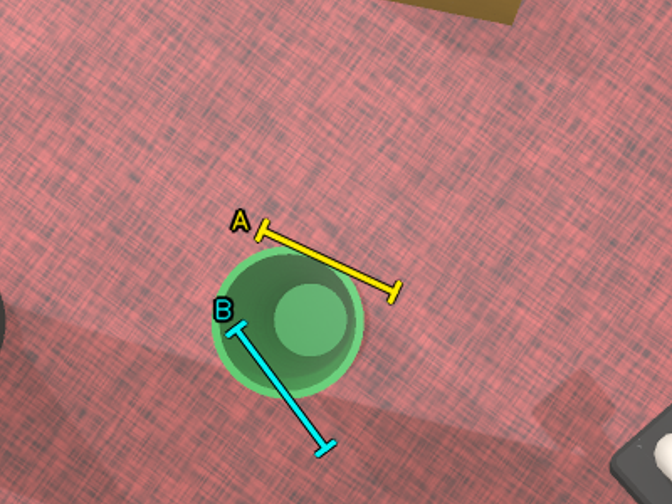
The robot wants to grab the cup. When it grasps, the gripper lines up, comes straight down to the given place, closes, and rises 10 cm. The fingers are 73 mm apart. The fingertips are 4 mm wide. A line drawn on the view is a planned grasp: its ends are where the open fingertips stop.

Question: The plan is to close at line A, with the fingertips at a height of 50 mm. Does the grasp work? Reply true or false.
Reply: false
